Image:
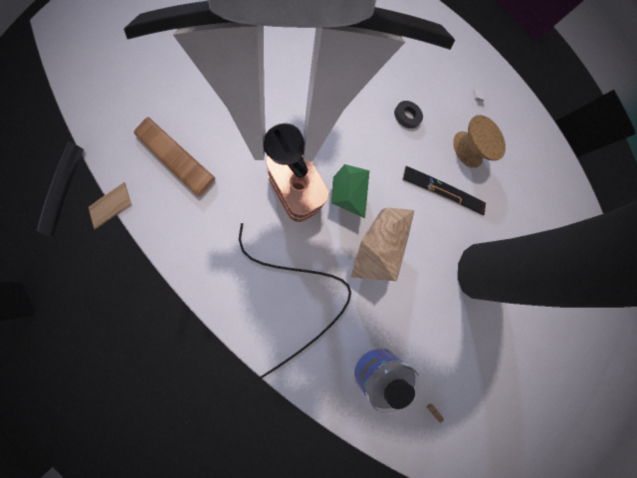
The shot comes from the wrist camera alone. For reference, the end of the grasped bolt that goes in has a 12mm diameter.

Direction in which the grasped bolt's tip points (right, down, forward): [0.10, 0.00, 1.00]
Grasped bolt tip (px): (300, 170)
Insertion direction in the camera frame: [-0.12, 0.10, 0.99]
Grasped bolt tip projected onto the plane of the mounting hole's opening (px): (299, 176)
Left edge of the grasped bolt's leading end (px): (293, 169)
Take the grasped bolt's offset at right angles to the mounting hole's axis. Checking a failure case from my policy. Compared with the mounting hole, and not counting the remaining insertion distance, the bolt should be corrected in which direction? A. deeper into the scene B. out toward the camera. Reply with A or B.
B
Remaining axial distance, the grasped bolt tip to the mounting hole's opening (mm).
Can't tell exactly from this far: roughly 0 to 24 mm. A closer look would settle it.
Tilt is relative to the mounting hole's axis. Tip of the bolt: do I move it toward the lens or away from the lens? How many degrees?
Toward the lens, 8°
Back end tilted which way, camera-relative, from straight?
Toward the camera.
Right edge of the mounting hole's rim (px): (307, 183)
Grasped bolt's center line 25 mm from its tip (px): (295, 162)
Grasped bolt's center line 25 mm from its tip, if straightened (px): (303, 158)
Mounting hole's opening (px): (299, 181)
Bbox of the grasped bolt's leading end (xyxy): [293, 163, 307, 177]
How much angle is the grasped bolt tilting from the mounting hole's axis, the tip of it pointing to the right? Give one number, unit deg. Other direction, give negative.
+11
